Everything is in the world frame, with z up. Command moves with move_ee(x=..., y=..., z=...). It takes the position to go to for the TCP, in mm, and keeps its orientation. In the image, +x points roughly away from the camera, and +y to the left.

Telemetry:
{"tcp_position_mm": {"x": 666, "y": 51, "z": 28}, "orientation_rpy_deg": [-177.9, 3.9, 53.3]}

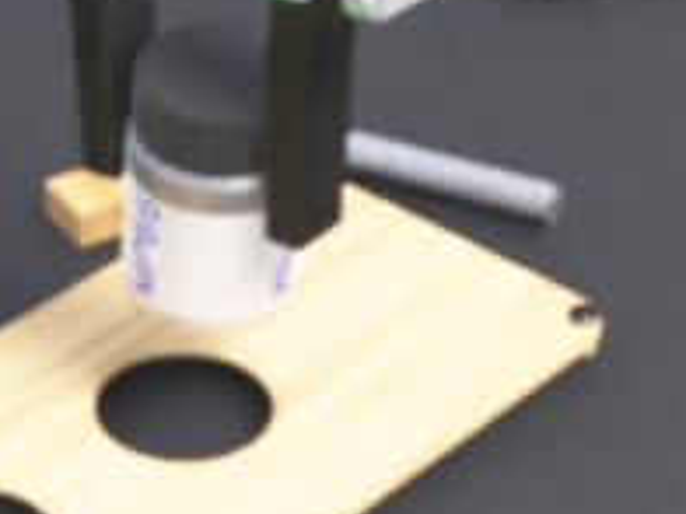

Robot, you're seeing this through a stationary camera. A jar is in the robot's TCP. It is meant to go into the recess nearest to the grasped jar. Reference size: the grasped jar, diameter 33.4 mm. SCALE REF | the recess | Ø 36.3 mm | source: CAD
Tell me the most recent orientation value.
[-177.9, 3.9, 53.3]
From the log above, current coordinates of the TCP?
{"x": 666, "y": 51, "z": 28}
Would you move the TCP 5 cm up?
move_ee(x=666, y=51, z=78)
